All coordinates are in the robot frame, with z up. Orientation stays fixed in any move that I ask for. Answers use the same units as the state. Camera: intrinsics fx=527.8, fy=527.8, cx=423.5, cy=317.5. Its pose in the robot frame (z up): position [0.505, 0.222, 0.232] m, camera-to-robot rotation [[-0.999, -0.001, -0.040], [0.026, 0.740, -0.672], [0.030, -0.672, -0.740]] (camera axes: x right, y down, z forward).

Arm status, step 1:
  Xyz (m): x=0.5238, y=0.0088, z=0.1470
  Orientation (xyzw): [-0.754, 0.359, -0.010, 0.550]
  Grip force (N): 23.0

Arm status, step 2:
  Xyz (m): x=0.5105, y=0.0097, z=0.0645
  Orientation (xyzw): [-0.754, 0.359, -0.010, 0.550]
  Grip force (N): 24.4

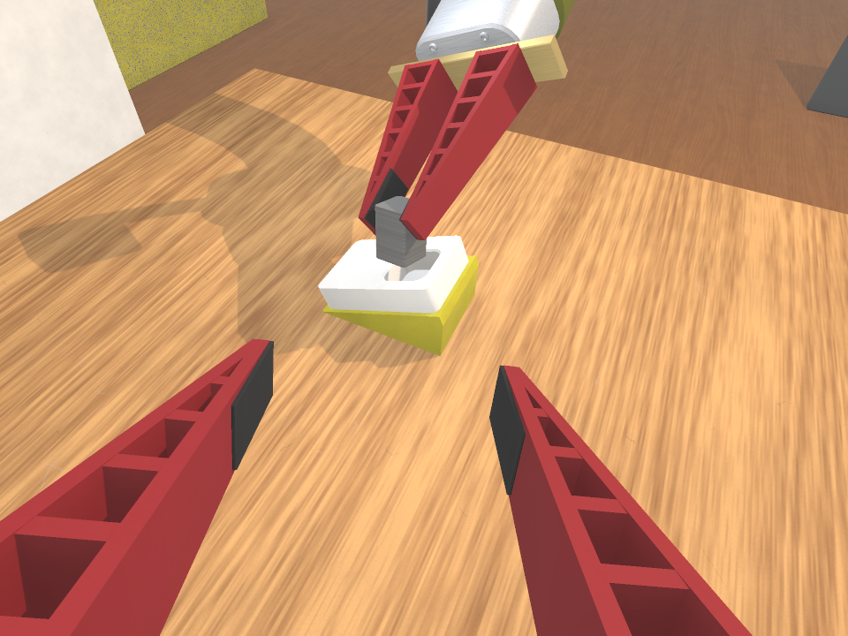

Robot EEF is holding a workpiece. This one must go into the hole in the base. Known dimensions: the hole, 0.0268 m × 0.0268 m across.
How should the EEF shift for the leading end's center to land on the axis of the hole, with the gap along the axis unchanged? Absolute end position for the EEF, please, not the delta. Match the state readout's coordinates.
x=0.5082, y=0.0055, z=0.0646

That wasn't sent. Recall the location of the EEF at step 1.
x=0.5238, y=0.0088, z=0.1470

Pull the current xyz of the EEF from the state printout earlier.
x=0.5105, y=0.0097, z=0.0645

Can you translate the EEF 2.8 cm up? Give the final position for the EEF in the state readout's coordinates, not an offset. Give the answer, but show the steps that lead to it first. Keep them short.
Now at x=0.5105, y=0.0097, z=0.0645
Move by x=0.0000, y=0.0000, z=0.0280
x: 0.5105 + 0.0000 = 0.5105
y: 0.0097 + 0.0000 = 0.0097
z: 0.0645 + 0.0280 = 0.0925
Final answer: x=0.5105, y=0.0097, z=0.0925
